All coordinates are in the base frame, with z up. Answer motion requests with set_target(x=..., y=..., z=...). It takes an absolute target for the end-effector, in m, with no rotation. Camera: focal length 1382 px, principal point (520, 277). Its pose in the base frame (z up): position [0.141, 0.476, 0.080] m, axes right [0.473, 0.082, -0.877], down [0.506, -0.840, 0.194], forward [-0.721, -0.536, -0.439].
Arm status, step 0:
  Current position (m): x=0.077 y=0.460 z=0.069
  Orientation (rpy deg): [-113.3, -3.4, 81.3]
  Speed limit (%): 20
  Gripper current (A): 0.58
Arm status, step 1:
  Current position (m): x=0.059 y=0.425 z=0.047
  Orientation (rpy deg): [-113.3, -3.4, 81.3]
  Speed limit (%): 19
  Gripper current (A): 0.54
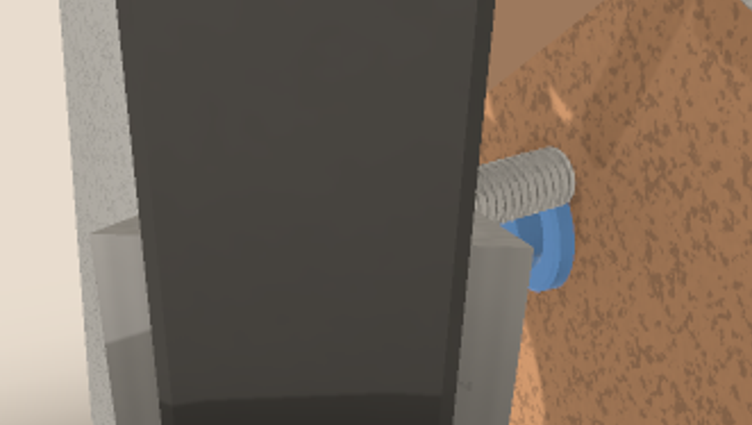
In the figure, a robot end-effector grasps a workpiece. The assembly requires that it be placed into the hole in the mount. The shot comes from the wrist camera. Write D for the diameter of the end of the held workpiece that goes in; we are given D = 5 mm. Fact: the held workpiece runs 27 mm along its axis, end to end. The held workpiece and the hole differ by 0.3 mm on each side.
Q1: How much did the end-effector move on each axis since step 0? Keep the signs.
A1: x=-0.018 y=-0.035 z=-0.022
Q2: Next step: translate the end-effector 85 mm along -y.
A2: set_target(x=0.059, y=0.340, z=0.047)
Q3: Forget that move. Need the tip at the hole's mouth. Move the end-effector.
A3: set_target(x=0.054, y=0.417, z=0.046)
